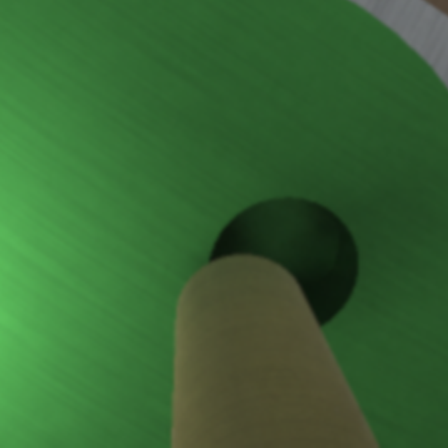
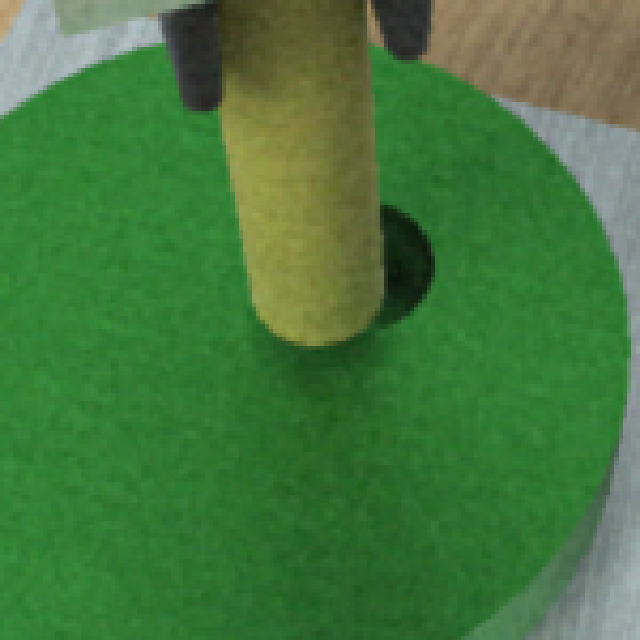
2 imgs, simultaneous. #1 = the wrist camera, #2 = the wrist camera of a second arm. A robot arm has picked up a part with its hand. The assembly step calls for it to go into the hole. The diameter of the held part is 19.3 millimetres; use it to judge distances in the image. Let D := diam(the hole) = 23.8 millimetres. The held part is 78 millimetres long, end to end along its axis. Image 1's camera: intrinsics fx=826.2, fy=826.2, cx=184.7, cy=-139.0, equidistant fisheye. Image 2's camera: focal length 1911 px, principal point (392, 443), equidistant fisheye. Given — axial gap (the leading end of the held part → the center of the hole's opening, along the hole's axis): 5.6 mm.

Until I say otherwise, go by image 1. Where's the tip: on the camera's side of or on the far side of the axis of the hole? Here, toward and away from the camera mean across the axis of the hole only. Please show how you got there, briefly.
Image 1: tip at (240, 314), hole at (284, 269)
Image 2: tip at (317, 287), hole at (355, 265)
Let g be the gap along the axis, d the offset away from image 1's camera, and s the offset to the right in image 1
s ≈ -8.4 mm
In image 1 it looks 3.8 mm out along the axis: 0.29 g + 0.95 d + 0.1 s = 3.8
In image 2 it looks -2.8 mm out along the axis: 0.54 g - 0.74 d + 0.41 s = -2.8
Solving: g = 5.6 mm, d = 3.2 mm
Answer: far side

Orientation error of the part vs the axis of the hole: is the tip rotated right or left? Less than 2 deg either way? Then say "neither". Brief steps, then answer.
Tip at (240, 314)
30 mm back along its center line: (257, 391)
If it were straight, that would be at (257, 391)
The difference has a component of 0.0 px left
At about 8.69 px/mm, that's 0.0 / 8.69 = 0.0 mm
Its tail end leans asin(0.0 / 30) = 0° that way
Answer: neither

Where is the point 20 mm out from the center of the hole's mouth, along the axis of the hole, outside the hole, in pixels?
(301, 307)

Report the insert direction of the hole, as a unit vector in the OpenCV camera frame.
[0.00, 0.22, 0.97]

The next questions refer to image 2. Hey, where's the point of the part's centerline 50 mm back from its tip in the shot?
(292, 77)

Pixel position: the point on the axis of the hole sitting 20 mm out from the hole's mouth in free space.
(349, 189)

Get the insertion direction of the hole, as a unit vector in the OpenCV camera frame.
[0.03, 0.45, 0.89]

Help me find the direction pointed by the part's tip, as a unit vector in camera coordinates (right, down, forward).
[0.03, 0.45, 0.89]

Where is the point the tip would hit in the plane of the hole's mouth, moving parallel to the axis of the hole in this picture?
(320, 307)

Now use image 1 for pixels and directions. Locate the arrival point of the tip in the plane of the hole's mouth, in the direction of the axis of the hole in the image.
(238, 303)
